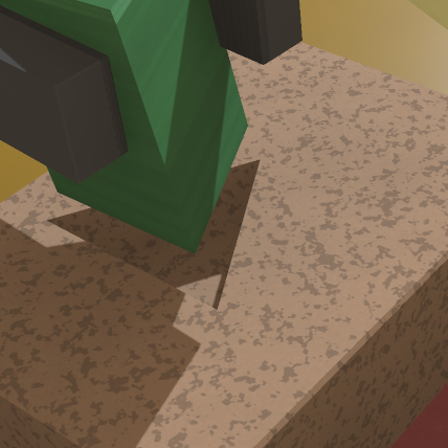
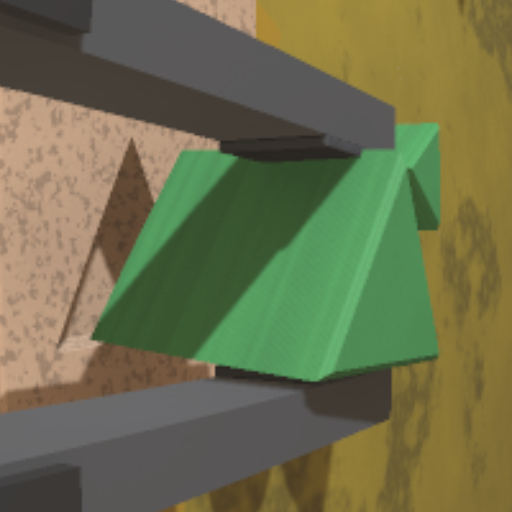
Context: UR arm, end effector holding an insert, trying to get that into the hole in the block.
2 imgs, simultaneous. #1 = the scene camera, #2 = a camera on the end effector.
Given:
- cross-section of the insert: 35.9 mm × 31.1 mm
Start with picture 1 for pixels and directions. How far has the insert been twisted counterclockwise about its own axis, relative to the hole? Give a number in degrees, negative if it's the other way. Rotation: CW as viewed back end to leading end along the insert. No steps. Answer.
-3
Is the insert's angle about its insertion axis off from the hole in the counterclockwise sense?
No.
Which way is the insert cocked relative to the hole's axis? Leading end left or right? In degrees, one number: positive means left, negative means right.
-7
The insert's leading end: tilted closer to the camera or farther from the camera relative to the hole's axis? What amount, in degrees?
4 deg closer
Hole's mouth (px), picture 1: (174, 225)
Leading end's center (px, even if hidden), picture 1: (168, 193)
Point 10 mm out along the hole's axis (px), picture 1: (166, 181)
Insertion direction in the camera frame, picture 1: [0.03, 0.75, 0.66]
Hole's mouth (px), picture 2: (132, 271)
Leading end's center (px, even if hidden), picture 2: (166, 272)
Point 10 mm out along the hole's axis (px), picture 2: (179, 272)
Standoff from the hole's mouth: 7 mm
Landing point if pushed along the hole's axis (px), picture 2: (132, 272)
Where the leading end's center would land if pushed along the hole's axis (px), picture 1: (174, 225)
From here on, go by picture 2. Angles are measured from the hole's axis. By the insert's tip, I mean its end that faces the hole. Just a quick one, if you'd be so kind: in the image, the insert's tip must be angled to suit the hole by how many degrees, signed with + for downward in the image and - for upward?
+4°
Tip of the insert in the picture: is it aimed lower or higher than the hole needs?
higher
